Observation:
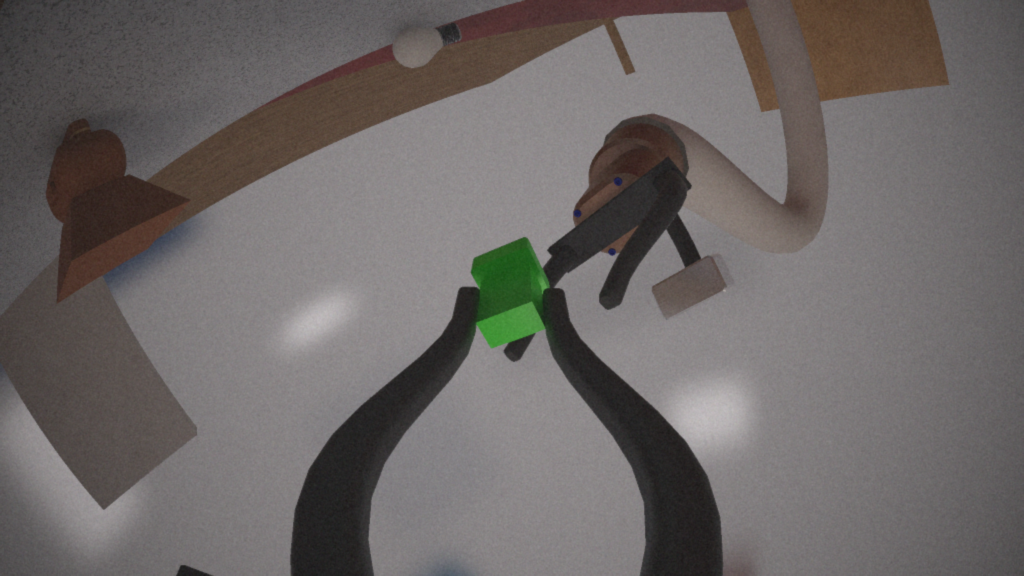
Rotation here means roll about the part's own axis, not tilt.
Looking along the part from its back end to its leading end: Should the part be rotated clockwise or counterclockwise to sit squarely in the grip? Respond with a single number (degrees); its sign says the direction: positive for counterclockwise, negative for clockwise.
-25
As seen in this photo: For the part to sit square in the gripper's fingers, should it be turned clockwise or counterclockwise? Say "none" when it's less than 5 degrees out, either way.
Clockwise
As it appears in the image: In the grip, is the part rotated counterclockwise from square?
Yes
